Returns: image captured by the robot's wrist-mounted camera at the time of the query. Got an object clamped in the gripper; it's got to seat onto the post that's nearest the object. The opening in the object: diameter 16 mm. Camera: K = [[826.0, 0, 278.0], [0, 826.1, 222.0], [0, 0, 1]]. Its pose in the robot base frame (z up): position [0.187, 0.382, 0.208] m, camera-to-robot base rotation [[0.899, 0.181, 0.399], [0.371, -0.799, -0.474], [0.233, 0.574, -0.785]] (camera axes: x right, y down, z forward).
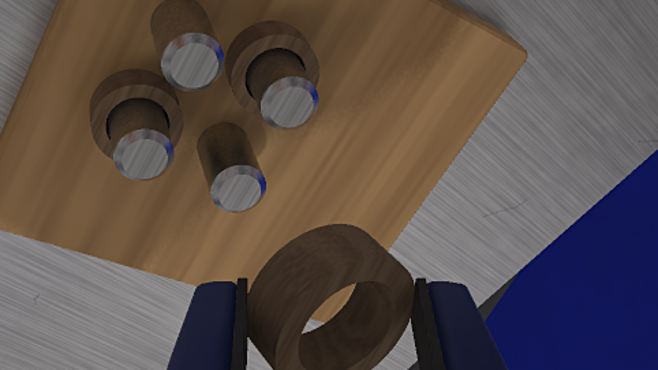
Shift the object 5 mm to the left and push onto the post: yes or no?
No. Swing the object's tail end 16° to the left and 5° toward the viewer, pivoting on its leading end. Then make that move, and guide it straight on.
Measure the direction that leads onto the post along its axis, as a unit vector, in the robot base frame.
[0.00, 0.00, -1.00]
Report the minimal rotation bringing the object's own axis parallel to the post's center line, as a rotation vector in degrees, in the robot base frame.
[6, -15, 0]
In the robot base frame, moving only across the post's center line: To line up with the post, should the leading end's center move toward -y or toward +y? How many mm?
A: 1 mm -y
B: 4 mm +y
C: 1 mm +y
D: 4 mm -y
D
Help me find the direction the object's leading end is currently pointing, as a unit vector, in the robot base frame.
[-0.26, -0.10, -0.96]
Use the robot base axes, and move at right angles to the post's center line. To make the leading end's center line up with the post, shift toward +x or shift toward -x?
-x
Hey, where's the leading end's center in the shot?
(312, 290)
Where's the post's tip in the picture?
(194, 66)
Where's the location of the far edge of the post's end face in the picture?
(202, 86)
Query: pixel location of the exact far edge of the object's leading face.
(328, 338)
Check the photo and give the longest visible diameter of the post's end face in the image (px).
49 px
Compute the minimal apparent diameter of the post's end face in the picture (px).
44 px
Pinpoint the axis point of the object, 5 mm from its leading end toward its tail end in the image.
(331, 310)
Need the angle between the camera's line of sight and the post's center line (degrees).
26°
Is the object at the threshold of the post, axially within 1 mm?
no
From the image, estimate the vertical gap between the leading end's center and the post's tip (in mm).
82 mm
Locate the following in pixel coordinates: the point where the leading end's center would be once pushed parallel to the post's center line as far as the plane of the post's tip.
(215, 55)
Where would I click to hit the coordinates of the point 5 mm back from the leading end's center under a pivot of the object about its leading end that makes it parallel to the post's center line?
(321, 313)
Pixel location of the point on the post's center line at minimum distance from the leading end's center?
(280, 305)
